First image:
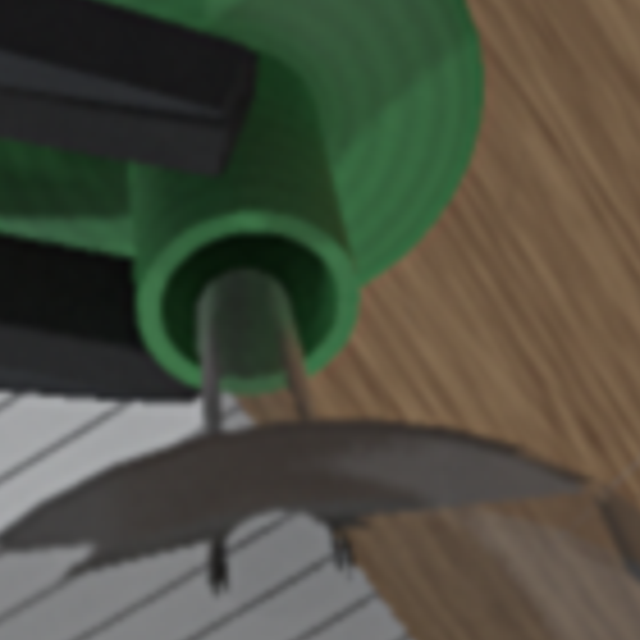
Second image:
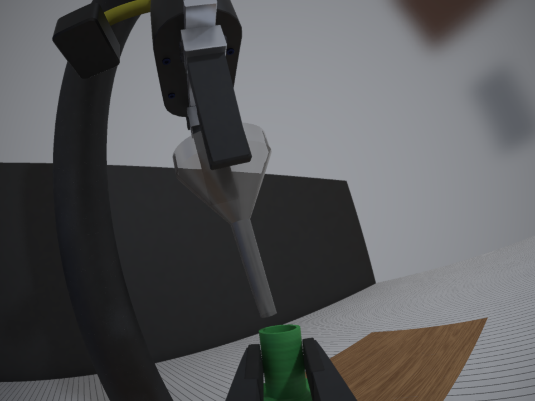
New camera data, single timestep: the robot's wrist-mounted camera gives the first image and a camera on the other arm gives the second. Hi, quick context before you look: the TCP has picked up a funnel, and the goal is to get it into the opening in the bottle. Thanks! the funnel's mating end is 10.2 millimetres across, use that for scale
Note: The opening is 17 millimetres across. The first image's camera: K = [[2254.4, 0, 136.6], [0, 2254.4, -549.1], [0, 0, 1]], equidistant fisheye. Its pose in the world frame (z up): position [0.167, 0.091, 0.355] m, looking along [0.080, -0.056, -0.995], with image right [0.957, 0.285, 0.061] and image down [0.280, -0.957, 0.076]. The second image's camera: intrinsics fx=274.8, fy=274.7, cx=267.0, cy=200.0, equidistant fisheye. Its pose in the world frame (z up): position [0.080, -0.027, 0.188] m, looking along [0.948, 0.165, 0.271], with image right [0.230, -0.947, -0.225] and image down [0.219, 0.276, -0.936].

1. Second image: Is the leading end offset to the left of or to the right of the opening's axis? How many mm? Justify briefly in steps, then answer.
Leading end at (268, 315), opening at (279, 328)
Gap along the axis ≈ 8.1 mm
Pushed straight in, it lands at (270, 330)
Its miss has a component of 9.2 px left
Scale that way ≈ 2.01 px/mm
Offset = 9.2 / 2.01 = 4.6 mm
=> 4.6 mm left
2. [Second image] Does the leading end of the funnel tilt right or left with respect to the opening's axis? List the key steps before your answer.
Leading end at (268, 315)
50 mm back along its center line: (239, 220)
If it were straight, that would be at (258, 217)
The difference has a component of 18.5 px left
At about 1.96 px/mm, that's 18.5 / 1.96 = 9.4 mm
Its tail end leans asin(9.4 / 50) = 11° that way, so its leading end points right
=> right
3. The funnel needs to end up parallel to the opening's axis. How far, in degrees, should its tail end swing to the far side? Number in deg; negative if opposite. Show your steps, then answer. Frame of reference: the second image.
If it were straight, the funnel would be seen about 81° from end-on
It's seen about 79° from end-on
Its tail end leans 81 - 79 = 2° to the near side, so its leading end points to the far side
=> +2
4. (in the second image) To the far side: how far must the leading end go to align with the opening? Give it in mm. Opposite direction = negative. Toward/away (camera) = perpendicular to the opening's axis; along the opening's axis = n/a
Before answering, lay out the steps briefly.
The second image: leading end at (268, 315), opening at (279, 328)
The first image: leading end at (244, 311), opening at (249, 306)
Let g be the gap along the axis, d the offset away from the second image's camera, and s the offset to the right in the second image
s ≈ -4.6 mm
In the second image it looks 7.6 mm out along the axis: 0.98 g + 0.2 d = 7.6
In the first image it looks -0.6 mm across the axis (right is positive): 0.98 d - 0.21 s = -0.6
Solving: g = 8.1 mm, d = -1.6 mm
=> +1.6
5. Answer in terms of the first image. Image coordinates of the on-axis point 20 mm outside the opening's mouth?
(268, 428)
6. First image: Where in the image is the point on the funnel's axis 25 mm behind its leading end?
(260, 426)
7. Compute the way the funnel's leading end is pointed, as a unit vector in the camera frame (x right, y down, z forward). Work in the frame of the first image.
[-0.01, 0.00, 1.00]
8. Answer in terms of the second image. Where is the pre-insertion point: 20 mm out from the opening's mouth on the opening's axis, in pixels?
(275, 290)
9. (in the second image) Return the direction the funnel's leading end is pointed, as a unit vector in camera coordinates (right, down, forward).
[0.29, 0.93, -0.21]
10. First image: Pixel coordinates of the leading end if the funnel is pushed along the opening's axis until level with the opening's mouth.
(237, 265)
